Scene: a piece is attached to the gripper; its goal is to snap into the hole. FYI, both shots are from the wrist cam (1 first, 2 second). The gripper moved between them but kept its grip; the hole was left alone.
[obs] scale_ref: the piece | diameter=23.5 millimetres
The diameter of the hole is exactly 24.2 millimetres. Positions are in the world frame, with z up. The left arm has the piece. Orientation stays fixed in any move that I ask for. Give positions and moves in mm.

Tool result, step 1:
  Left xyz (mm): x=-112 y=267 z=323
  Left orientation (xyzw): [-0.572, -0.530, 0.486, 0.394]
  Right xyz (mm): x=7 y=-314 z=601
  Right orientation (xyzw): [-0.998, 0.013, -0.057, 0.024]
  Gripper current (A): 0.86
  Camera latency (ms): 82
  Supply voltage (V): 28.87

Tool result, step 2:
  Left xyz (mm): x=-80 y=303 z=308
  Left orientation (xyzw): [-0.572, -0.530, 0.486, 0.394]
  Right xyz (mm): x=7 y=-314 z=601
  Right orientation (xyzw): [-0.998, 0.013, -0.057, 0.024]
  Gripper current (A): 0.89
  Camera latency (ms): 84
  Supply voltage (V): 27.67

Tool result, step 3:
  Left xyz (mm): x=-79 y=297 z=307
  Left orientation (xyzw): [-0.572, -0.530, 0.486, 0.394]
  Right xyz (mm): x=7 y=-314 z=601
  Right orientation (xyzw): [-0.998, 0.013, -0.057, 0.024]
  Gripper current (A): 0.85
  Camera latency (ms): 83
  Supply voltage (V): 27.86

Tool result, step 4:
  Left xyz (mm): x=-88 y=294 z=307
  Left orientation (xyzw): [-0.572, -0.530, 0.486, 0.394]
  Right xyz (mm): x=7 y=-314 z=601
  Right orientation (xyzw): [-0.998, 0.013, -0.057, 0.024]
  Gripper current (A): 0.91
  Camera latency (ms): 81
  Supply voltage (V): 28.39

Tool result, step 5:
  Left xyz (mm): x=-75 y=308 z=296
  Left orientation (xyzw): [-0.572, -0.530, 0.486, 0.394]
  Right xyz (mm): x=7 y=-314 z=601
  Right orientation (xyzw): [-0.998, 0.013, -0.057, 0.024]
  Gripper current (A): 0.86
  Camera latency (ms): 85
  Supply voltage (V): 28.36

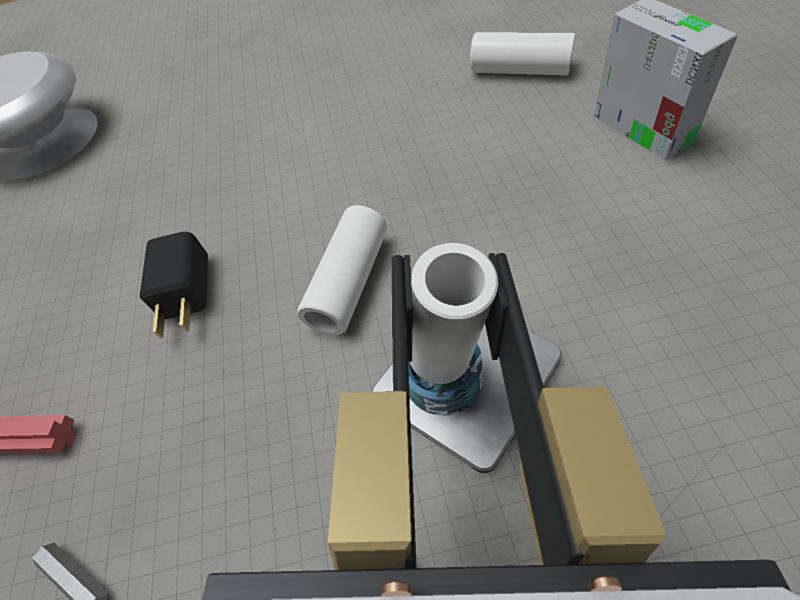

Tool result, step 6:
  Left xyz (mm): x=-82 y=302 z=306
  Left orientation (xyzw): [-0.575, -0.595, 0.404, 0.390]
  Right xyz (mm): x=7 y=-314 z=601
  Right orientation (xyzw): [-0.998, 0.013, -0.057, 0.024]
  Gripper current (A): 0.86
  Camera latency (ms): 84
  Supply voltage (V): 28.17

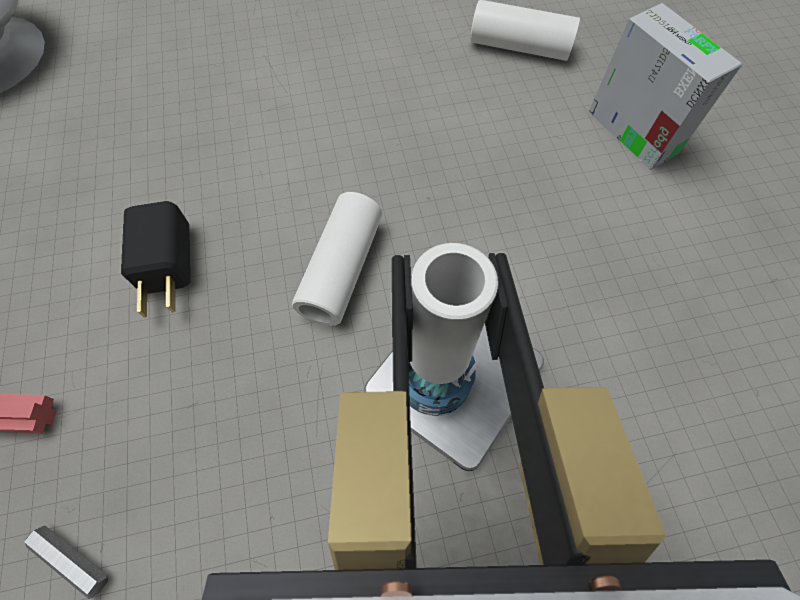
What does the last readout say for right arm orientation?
[-0.998, 0.013, -0.057, 0.024]
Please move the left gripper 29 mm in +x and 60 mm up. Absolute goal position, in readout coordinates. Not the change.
x=-53 y=302 z=366
